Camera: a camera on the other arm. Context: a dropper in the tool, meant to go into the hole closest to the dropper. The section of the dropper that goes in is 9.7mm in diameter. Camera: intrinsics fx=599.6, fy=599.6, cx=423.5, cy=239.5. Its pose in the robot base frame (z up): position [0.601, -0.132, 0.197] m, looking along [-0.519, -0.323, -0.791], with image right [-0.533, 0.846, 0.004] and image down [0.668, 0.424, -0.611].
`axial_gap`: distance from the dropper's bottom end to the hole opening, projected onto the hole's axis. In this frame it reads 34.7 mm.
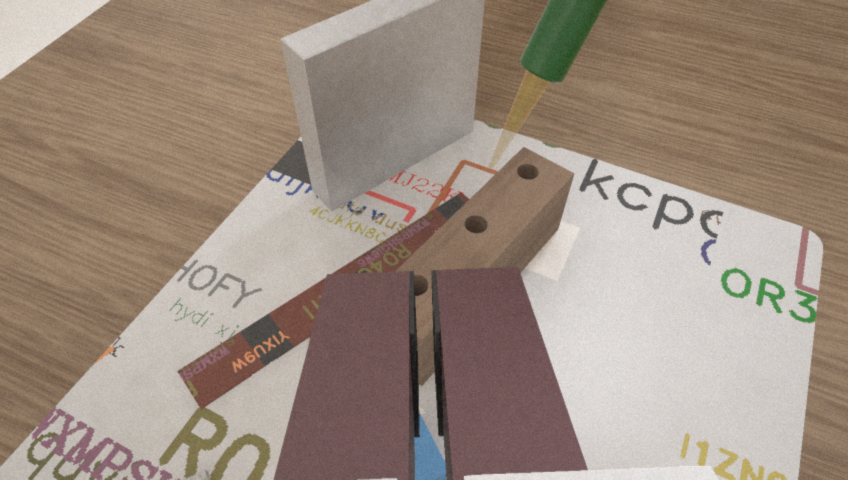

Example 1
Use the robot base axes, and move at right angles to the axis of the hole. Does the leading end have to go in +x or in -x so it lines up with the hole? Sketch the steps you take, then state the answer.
Move right ≈ -3.2 mm, along [-0.40, 0.92, 0.00]
Move away from the camera ≈ -1.0 mm, along [-0.92, -0.40, 0.00]
x: -3.2 × -0.4 + -1.0 × -0.92 = 2.2 mm
=> +x

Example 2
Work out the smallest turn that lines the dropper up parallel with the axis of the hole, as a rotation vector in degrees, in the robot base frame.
[10, 27, 0]

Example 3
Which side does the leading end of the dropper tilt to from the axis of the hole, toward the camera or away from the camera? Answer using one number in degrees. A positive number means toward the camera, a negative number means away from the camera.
22

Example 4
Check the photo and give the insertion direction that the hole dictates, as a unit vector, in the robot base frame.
[0.00, 0.00, -1.00]

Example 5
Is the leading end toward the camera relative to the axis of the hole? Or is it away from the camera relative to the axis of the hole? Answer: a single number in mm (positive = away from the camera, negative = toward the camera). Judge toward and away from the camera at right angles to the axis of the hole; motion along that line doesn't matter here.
1.0

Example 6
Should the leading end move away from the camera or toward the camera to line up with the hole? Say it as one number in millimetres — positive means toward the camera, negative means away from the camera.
1.0

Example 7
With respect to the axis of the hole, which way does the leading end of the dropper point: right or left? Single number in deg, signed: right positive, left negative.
-19

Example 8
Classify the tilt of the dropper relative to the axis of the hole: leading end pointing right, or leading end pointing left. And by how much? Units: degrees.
left, 19°
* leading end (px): (490, 167)
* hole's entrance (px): (476, 224)
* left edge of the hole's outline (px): (464, 222)
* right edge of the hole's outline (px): (487, 225)
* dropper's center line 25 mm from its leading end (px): (520, 111)
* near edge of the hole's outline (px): (474, 233)
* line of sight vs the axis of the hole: 39°
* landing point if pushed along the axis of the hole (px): (483, 223)
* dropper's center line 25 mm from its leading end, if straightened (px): (497, 118)
